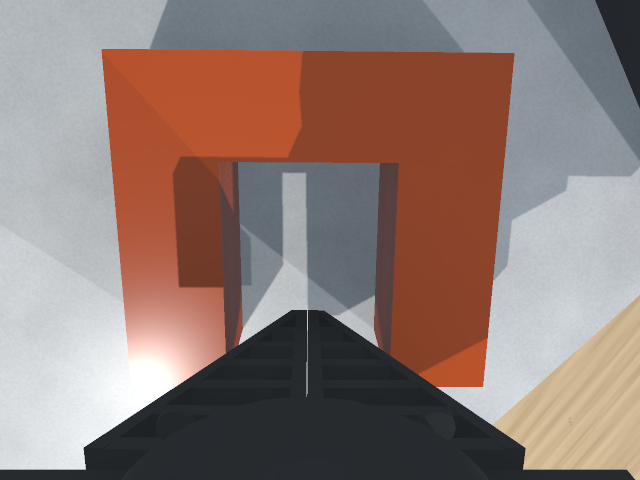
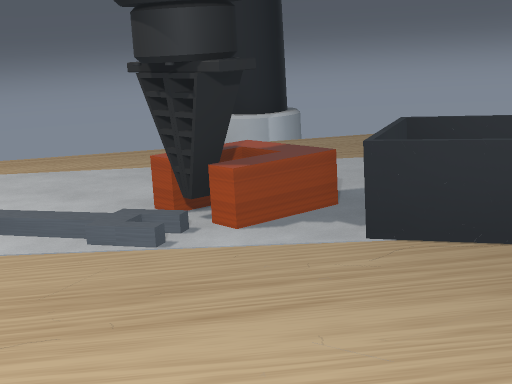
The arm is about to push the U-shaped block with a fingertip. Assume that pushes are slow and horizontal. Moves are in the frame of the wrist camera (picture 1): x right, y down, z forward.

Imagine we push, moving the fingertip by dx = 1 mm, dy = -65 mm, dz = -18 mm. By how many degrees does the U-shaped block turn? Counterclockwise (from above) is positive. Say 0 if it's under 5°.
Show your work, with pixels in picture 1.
The push goes from [307, 333] to [310, 73].
In picture 1, it goes mostly up.
The center of mass is at [308, 194].
The push's line passes through the center of mass.
Pushing up, through the center of mass, slides it with almost no turn.
Answer: 0

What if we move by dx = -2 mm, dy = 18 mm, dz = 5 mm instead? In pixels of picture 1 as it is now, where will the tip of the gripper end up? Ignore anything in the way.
[300, 394]
